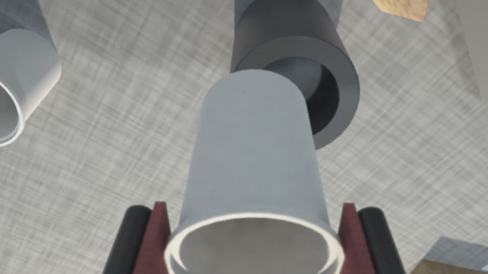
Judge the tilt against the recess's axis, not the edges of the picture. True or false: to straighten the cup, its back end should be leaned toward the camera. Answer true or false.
true
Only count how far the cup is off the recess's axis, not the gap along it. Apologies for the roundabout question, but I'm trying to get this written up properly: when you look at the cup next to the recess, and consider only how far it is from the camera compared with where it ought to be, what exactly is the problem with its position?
It's too close to the camera
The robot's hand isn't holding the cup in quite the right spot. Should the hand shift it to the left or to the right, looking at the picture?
It should shift it to the right.
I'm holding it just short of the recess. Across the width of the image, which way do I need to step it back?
To the right.
